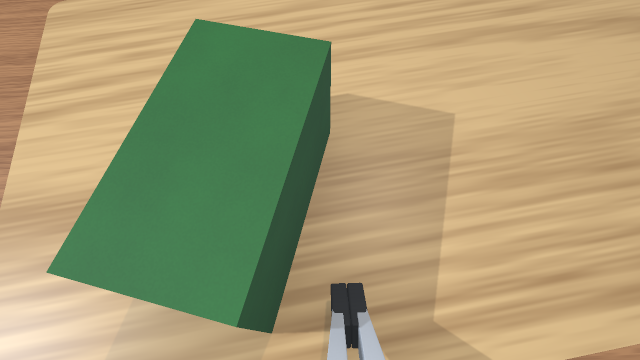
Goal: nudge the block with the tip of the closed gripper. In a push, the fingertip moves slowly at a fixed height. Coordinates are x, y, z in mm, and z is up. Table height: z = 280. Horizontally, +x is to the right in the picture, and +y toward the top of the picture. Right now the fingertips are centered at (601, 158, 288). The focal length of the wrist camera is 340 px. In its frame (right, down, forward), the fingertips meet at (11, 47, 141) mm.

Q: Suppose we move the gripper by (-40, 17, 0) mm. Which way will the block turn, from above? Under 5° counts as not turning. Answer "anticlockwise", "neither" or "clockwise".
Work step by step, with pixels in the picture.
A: The push goes from (346, 293) to (254, 252).
In the picture, it goes mostly left.
The center of mass is at (234, 179). Projected to the push's height, it's at (246, 200).
The push's line passes below the center of mass.
Pushing left, below the center of mass, turns it clockwise.
Answer: clockwise
